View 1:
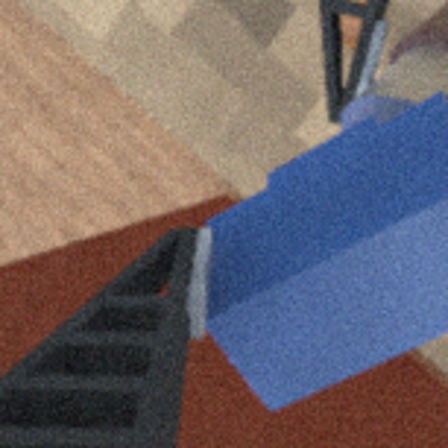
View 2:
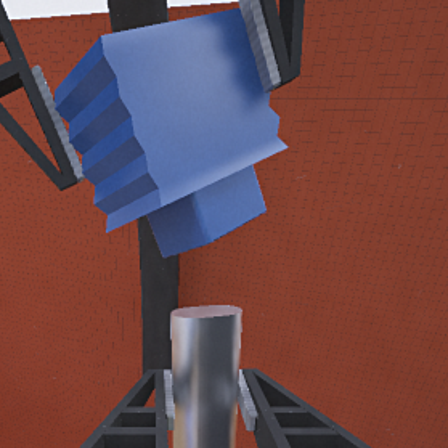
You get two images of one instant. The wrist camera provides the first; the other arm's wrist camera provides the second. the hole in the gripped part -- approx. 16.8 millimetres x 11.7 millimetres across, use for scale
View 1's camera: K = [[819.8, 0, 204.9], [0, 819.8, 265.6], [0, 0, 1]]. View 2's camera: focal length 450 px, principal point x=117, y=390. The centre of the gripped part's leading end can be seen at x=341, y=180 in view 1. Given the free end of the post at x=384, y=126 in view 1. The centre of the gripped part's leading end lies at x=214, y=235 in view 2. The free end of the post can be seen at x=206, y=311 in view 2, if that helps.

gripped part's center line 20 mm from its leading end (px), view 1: x=351, y=239
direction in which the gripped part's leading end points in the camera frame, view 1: [0.07, -0.51, 0.86]
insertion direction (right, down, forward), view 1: [0.41, -0.40, 0.82]
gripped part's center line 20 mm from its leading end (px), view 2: x=181, y=141
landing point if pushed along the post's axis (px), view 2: x=212, y=305
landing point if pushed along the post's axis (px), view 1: x=364, y=153
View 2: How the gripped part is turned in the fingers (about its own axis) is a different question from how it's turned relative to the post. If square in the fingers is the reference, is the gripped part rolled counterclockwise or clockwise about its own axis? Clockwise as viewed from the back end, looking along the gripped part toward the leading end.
counterclockwise
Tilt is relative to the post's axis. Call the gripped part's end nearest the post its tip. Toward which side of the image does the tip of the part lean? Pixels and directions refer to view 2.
Right
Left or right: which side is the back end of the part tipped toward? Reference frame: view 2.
Left
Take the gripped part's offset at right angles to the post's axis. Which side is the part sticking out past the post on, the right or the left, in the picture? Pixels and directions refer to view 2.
right
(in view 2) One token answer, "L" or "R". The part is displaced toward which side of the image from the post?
R
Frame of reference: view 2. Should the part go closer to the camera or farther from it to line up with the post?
Closer
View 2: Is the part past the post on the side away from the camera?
Yes
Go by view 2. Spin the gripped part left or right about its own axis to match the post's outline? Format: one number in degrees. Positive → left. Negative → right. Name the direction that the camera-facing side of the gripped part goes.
+31.1
